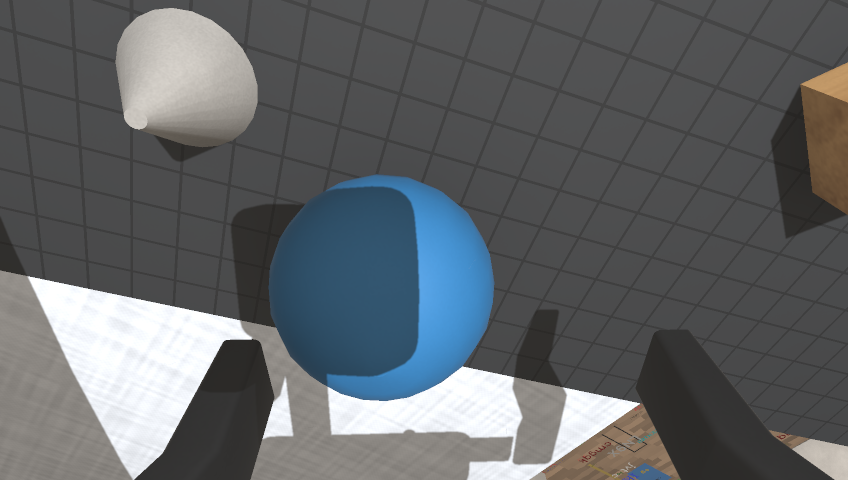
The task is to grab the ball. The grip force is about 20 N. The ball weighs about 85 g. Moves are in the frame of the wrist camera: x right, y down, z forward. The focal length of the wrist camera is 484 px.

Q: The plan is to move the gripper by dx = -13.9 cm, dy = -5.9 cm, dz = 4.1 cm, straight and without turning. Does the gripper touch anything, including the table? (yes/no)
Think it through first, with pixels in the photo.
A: Path of the gripper's tip: (457, 366) to (35, 159)
Height above the table: 6.2 cm to -0.8 cm
After 4.2 cm, a finger hits the ball at (491, 303).
Answer: yes

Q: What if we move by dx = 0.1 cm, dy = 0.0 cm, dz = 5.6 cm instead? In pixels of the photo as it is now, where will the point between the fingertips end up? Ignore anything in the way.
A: (449, 326)

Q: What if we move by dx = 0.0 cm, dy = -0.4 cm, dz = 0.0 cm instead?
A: (457, 352)
